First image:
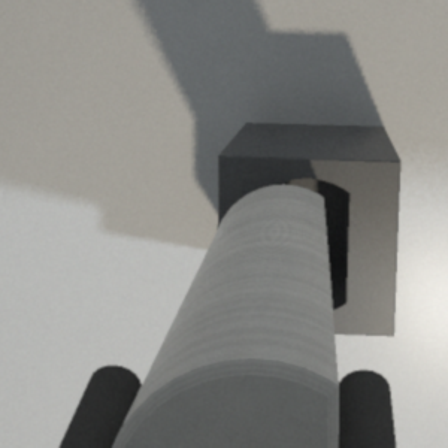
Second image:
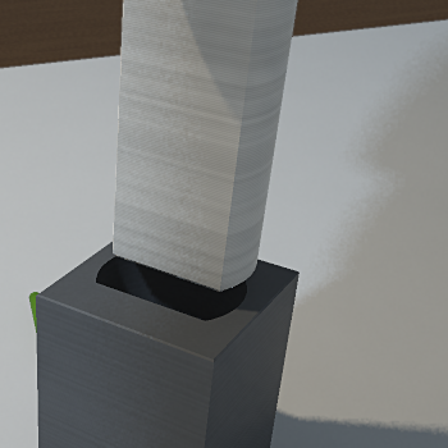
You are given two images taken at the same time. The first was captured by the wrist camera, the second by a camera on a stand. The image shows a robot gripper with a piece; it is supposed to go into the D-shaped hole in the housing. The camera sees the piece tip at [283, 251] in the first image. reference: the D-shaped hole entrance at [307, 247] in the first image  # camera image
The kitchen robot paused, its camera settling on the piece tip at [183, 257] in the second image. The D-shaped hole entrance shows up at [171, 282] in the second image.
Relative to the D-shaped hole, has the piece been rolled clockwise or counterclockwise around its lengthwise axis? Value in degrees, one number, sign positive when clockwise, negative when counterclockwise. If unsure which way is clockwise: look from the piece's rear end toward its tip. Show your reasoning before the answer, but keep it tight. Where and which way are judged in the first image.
Across its tip, its midline runs from [234, 251] to [332, 252]
Matched to the D-shaped hole, that would run from [234, 250] to [332, 253]
So it's rolled about 1° counterclockwise
Answer: -1

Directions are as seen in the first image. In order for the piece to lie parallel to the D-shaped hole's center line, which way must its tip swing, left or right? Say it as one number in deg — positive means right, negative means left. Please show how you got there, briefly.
Tip at [283, 251]
50 mm back along its center line: [272, 343]
If it were straight, that would be at [262, 350]
The difference has a component of 8.0 px right
At about 5.98 px/mm, that's 8.0 / 5.98 = 1.3 mm
Its rear end leans asin(1.3 / 50) = 1° that way, so its tip points left
Answer: 1
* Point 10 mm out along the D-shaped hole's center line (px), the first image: [305, 261]
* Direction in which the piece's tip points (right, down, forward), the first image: [0.00, -0.07, 1.00]
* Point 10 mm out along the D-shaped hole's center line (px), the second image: [174, 243]
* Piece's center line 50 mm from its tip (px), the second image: [205, 42]
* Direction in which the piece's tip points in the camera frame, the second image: [-0.01, 0.82, 0.57]
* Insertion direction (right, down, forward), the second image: [-0.01, 0.85, 0.53]
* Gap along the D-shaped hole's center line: 3.9 mm
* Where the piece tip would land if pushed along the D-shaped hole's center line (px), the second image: [182, 272]
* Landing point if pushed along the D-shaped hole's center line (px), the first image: [284, 246]

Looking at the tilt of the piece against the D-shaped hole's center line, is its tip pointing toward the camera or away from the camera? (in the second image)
Away

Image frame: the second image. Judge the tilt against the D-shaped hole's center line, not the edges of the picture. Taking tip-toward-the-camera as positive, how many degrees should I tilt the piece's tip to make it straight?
2 degrees

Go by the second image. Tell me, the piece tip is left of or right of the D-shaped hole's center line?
Right

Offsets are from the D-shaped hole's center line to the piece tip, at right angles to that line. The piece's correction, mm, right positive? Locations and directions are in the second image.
-2.5 mm
